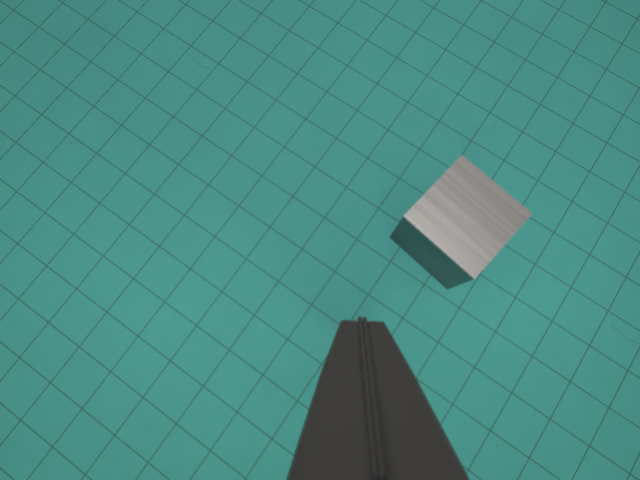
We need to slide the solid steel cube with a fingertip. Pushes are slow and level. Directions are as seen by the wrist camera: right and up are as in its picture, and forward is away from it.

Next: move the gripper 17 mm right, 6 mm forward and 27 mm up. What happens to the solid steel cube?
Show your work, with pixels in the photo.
The push goes from [360, 340] to [419, 238].
In the photo, it goes mostly up.
The center of mass is at [454, 226].
The push's line passes left of the center of mass.
Pushing up, left of the center of mass, turns it clockwise.
Answer: It slides, and turns clockwise by about 15° (seen from above).

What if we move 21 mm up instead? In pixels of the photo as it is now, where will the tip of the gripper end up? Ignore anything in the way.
[360, 260]
